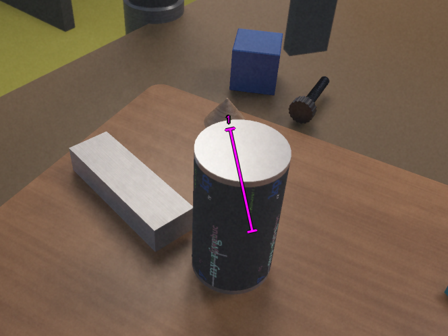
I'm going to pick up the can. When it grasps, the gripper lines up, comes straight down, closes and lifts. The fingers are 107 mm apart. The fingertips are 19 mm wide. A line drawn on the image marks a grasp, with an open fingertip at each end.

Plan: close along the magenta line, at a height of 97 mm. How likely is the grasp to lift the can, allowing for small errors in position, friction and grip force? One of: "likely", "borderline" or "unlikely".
likely
